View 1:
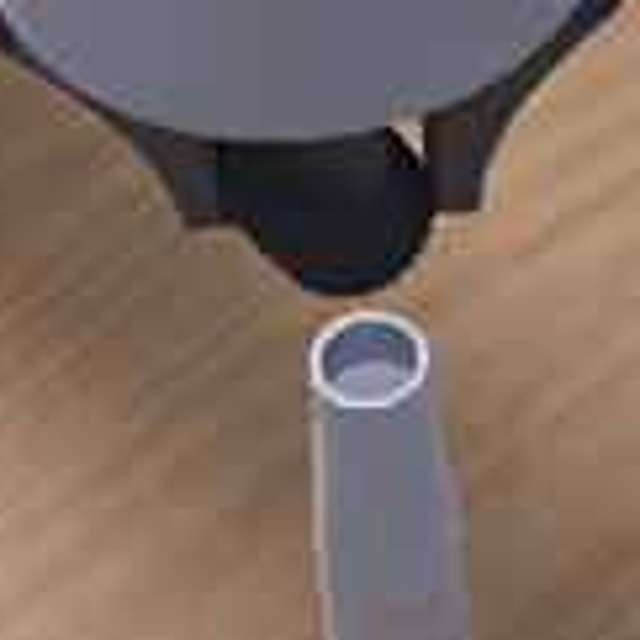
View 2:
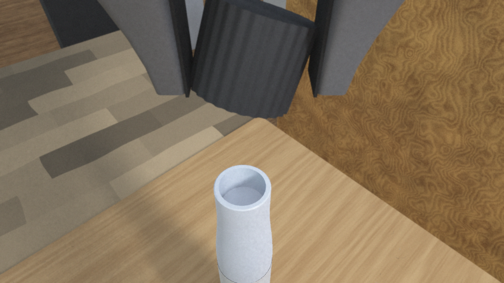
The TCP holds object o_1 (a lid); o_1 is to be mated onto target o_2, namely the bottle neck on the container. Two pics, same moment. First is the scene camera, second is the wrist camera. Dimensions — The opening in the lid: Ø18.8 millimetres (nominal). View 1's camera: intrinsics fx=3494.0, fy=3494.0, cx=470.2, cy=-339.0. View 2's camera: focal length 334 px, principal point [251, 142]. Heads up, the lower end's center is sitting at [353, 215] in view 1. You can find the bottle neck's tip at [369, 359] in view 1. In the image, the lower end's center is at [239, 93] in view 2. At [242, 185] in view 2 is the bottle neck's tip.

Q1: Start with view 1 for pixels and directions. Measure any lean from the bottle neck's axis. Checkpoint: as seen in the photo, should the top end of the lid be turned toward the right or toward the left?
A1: right
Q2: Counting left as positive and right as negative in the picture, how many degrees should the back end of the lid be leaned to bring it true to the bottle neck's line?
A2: -18°
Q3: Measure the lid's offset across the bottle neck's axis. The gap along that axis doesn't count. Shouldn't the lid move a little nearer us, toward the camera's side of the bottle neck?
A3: No
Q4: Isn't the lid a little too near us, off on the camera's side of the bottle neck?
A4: Yes
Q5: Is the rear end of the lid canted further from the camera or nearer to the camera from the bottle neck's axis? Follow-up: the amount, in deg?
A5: Nearer, 15°
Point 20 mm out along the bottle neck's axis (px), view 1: [360, 273]
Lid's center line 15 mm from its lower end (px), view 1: [314, 175]
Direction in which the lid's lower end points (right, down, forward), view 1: [0.32, 0.49, 0.81]
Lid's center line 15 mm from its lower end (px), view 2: [258, 30]
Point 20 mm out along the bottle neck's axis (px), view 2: [240, 139]
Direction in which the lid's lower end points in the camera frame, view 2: [-0.29, 0.84, 0.47]
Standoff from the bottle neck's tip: 3.44 cm
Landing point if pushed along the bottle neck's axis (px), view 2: [242, 182]
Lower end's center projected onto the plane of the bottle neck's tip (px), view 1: [369, 366]
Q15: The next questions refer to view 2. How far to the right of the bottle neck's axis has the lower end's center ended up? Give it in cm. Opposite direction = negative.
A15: 0.00
